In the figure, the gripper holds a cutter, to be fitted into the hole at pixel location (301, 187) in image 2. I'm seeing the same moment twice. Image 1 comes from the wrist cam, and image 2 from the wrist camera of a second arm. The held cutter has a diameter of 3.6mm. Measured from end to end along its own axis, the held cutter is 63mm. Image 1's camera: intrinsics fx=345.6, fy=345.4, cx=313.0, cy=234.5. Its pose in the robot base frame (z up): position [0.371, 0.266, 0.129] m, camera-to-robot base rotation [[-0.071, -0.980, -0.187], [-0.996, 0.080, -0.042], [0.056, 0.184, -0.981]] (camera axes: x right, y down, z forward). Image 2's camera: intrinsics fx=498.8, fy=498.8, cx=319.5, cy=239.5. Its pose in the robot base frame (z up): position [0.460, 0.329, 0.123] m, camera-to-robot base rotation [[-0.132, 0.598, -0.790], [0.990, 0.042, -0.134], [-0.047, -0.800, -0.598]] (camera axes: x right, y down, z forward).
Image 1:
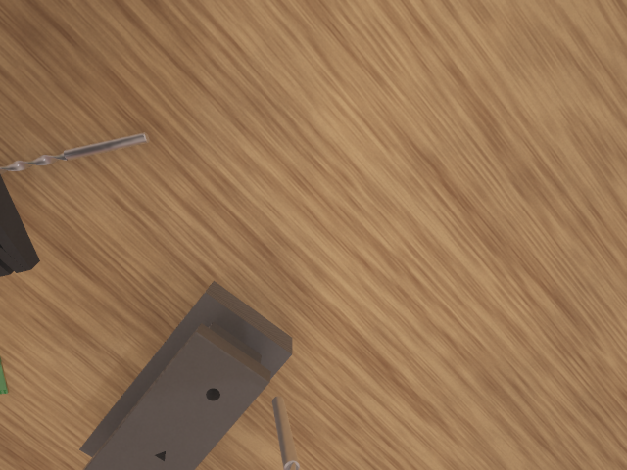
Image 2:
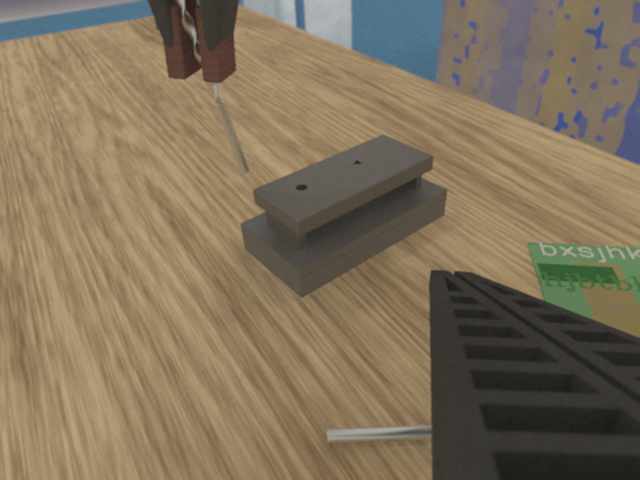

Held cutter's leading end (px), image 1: (277, 401)
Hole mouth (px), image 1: (213, 394)
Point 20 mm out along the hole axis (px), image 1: (195, 443)
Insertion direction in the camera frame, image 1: [-0.06, -0.18, 0.98]
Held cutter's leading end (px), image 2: (245, 171)
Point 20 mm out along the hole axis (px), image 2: (297, 137)
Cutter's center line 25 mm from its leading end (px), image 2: (221, 110)
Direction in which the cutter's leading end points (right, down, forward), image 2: [0.22, 0.73, 0.64]
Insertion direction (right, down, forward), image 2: [0.05, 0.80, 0.60]
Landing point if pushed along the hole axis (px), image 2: (247, 185)
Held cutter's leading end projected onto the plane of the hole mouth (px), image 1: (278, 388)

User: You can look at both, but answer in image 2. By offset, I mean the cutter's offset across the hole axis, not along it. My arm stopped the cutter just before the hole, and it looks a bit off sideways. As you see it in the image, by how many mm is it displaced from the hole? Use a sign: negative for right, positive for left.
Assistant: +20 mm

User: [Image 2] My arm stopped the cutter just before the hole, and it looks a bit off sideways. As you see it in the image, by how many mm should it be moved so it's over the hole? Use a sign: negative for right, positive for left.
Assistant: -20 mm

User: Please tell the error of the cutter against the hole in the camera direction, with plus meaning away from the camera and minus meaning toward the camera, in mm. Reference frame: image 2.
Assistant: +6 mm

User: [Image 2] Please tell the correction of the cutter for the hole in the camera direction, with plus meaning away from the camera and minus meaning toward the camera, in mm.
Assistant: -6 mm

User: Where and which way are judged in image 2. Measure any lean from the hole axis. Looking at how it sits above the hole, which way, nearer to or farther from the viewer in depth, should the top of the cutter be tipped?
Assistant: Away from the viewer

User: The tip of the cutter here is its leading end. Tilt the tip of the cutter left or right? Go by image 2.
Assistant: Left

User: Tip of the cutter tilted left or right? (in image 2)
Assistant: Right

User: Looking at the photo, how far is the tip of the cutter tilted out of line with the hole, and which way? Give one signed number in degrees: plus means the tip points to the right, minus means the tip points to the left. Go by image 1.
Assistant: -7°

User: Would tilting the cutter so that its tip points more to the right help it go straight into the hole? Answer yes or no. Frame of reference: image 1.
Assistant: yes
